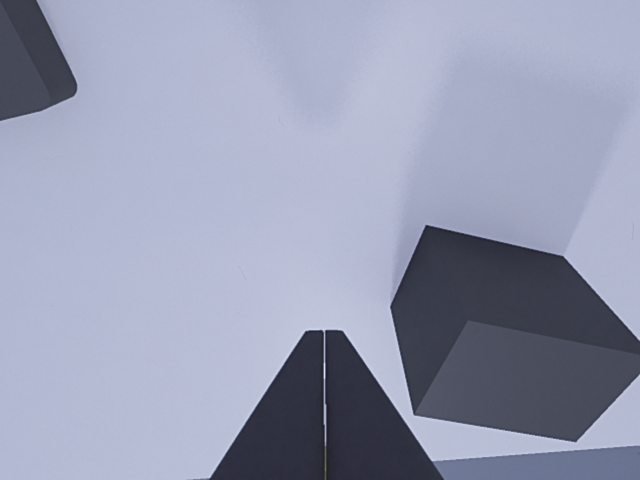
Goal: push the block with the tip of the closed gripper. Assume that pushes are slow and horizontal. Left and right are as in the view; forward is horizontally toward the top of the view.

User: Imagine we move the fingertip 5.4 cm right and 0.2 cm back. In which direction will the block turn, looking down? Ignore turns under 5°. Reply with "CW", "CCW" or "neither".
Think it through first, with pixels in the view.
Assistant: The push goes from (324, 333) to (495, 336).
In the view, it goes mostly right.
The center of mass is at (496, 327). Projected to the push's height, it's at (517, 367).
The push's line passes above the center of mass.
Pushing right, above the center of mass, turns it clockwise.
Answer: CW
